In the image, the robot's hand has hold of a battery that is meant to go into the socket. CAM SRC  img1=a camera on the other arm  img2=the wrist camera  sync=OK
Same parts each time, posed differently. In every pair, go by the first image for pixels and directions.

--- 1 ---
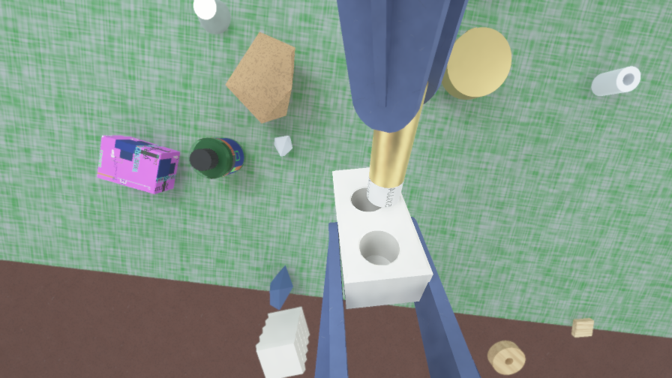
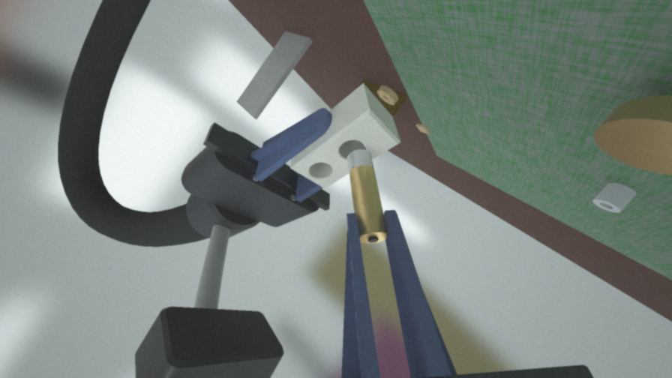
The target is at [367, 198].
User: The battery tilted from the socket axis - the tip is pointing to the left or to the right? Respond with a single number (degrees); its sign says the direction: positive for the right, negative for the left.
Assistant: -3

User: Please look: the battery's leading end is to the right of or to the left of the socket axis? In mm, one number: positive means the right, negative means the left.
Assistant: +7

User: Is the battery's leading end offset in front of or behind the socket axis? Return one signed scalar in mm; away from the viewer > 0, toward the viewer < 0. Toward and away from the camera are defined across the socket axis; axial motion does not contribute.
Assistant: +2

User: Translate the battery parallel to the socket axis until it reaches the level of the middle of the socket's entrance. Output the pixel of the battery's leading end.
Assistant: [382, 197]

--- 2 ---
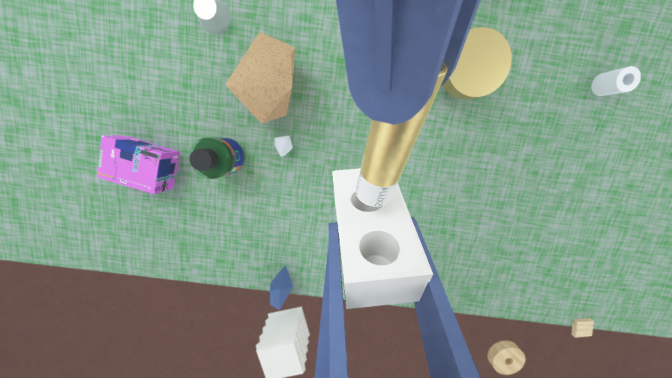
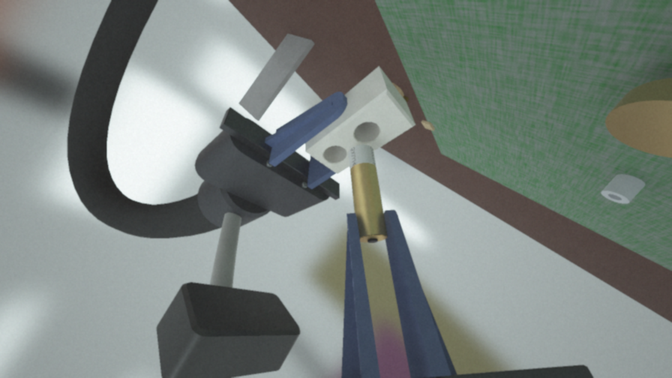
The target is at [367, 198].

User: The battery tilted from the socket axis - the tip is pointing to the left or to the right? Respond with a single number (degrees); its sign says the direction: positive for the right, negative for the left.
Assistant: -10

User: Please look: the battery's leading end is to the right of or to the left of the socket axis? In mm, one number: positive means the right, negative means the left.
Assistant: +2

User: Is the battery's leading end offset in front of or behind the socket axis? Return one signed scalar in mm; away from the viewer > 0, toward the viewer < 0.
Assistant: -6

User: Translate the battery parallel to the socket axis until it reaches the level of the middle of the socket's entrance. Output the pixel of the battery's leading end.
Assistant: [371, 209]

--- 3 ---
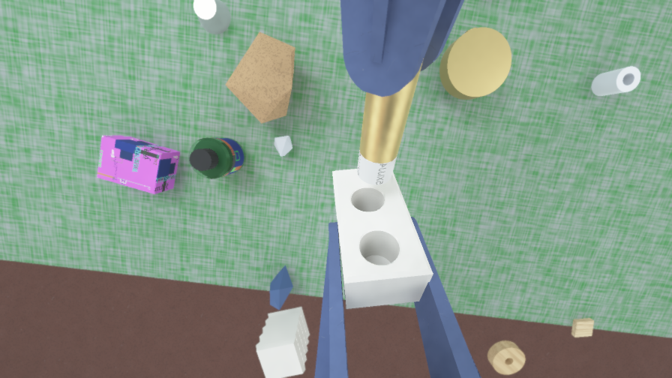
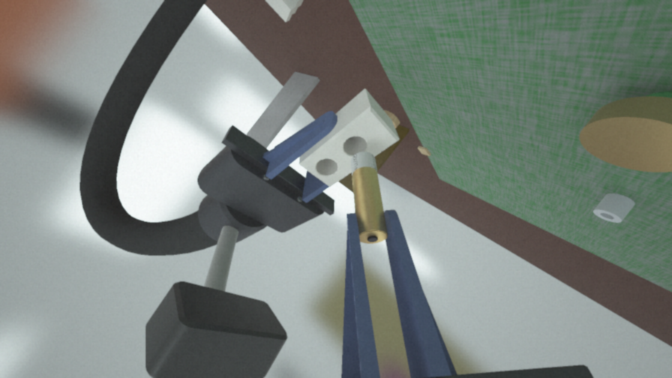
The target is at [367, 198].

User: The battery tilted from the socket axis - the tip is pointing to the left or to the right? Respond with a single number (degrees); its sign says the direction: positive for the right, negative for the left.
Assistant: -5

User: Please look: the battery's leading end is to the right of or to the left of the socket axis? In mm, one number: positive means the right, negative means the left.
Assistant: +2

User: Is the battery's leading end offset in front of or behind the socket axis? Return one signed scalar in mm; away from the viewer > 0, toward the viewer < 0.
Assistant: +3

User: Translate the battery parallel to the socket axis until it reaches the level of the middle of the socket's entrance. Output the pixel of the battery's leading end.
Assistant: [372, 194]

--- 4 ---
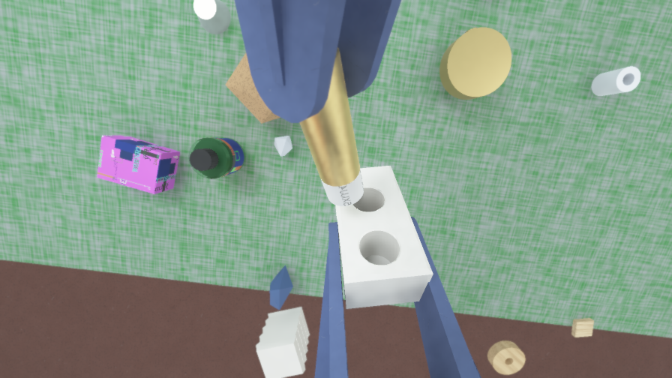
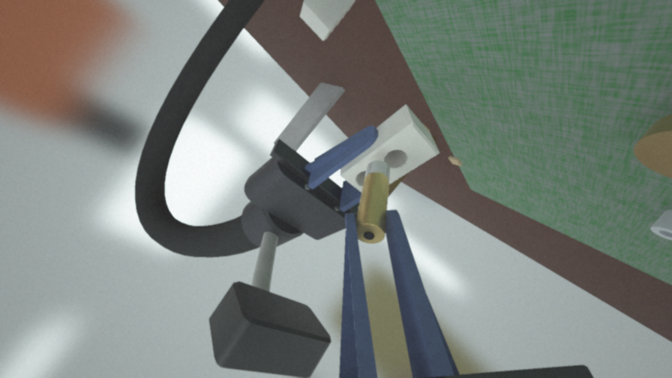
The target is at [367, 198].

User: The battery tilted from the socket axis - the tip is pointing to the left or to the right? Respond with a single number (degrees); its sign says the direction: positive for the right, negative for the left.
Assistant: +8

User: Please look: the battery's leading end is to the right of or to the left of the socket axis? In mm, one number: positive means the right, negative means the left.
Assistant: -9

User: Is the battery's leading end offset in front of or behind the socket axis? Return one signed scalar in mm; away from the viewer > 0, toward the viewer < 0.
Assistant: -9

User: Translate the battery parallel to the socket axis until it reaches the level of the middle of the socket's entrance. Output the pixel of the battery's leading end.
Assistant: [346, 213]

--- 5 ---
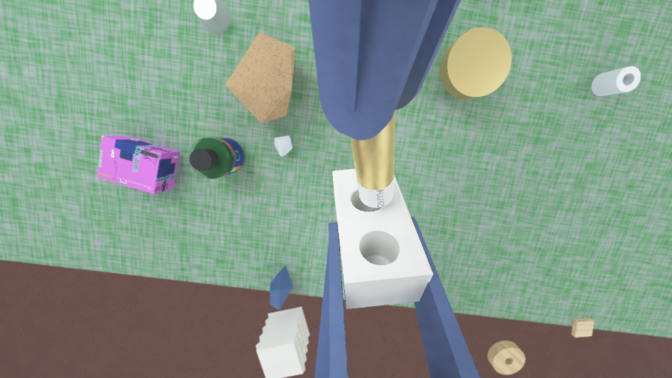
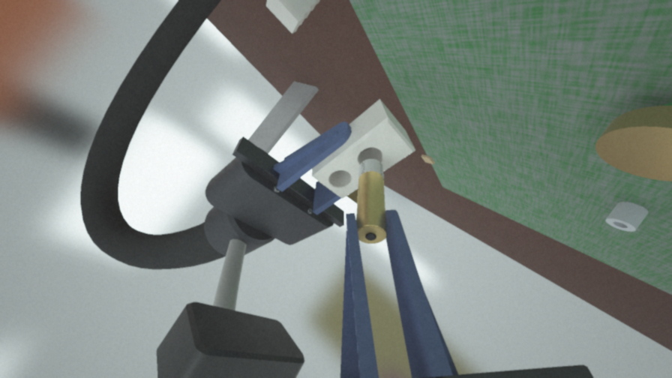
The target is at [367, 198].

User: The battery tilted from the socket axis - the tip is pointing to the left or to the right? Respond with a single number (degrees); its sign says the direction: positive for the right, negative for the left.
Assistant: +5

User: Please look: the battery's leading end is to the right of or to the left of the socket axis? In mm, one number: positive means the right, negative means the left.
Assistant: +4

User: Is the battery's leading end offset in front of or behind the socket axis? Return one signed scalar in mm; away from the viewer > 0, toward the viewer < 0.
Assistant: -2

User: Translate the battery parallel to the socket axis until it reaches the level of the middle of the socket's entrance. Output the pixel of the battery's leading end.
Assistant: [375, 202]

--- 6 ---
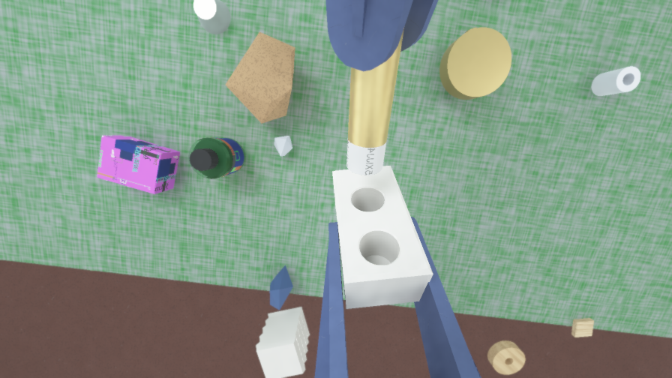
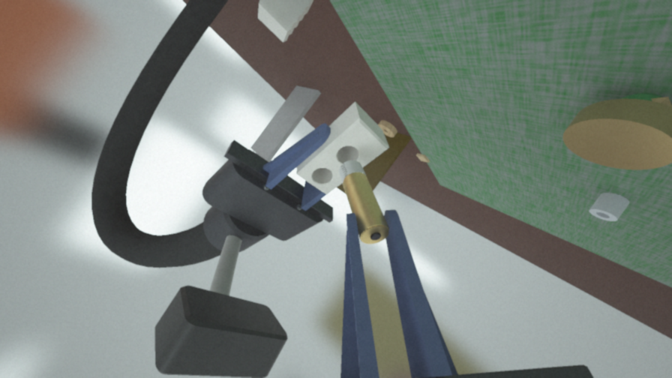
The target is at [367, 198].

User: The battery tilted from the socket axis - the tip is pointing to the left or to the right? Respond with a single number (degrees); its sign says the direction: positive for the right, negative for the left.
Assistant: -3

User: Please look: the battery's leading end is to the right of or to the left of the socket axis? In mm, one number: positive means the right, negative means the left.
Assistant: -2

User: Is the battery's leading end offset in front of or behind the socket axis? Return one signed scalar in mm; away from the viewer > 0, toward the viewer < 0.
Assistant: +1

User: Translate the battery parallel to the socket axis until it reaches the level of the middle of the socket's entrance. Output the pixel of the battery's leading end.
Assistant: [363, 196]
